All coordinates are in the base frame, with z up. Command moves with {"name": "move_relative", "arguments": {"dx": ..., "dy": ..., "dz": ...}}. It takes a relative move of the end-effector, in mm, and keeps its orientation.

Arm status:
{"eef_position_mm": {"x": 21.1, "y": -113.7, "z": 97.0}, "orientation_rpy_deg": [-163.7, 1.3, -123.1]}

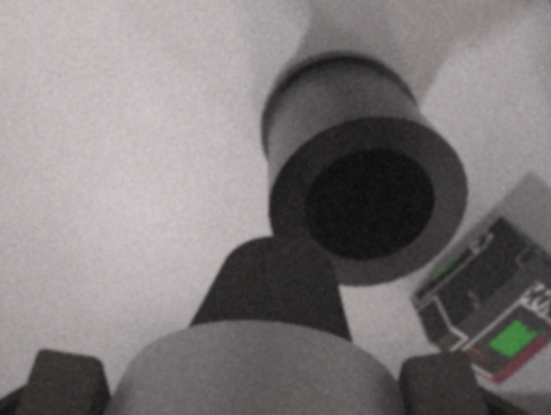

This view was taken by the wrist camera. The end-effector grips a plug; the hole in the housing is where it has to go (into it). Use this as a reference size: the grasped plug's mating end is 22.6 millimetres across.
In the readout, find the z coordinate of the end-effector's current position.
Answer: 97.0 mm
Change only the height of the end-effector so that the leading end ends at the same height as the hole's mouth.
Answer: {"name": "move_relative", "arguments": {"dx": 0.0, "dy": 0.0, "dz": -14.1}}
